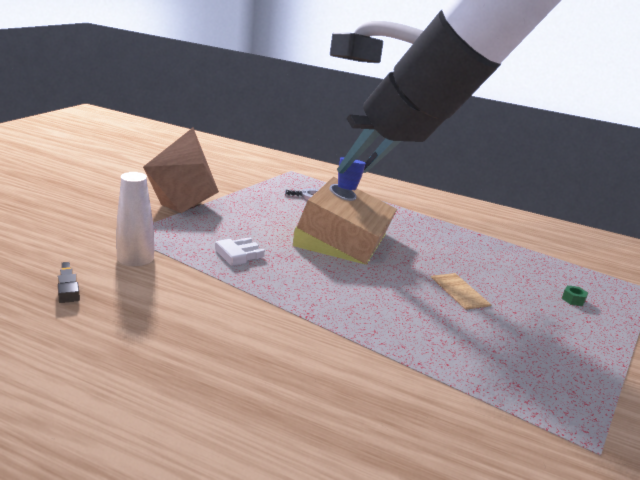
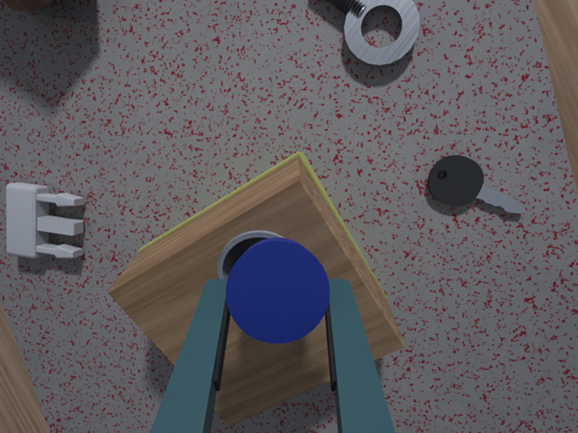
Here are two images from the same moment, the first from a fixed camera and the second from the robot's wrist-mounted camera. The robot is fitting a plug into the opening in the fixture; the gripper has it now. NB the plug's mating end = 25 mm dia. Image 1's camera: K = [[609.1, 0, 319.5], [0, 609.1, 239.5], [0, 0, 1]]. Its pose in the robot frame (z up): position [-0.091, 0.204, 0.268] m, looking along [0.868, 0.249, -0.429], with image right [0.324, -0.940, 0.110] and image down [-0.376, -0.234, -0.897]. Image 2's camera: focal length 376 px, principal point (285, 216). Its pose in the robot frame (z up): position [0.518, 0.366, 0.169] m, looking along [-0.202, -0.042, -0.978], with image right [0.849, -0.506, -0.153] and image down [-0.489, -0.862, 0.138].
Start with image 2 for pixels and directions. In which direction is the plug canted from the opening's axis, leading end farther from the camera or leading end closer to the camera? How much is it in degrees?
farther, 18 degrees
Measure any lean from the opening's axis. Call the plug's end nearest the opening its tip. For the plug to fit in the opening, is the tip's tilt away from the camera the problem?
Yes
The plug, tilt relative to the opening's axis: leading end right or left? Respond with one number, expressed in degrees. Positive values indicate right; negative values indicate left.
-1
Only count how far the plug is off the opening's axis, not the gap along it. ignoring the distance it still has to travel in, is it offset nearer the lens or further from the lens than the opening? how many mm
nearer the lens, 3.1 mm
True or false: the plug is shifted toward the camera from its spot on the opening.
True
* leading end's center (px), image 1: (347, 187)
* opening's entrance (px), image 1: (343, 191)
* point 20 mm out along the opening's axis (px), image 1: (350, 174)
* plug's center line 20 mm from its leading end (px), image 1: (351, 168)
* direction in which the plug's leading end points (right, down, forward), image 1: [-0.20, 0.95, 0.25]
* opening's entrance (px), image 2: (260, 271)
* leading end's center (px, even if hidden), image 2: (276, 269)
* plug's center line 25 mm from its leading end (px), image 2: (277, 289)
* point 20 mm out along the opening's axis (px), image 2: (254, 305)
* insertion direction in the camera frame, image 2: [0.02, -0.36, 0.93]
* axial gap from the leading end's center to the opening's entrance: 3.1 mm
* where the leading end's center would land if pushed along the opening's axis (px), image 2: (277, 265)
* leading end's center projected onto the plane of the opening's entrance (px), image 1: (345, 190)
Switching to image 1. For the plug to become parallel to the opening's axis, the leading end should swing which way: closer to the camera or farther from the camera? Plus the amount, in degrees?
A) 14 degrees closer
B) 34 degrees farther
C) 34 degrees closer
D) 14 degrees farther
D
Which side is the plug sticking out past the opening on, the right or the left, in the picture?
right
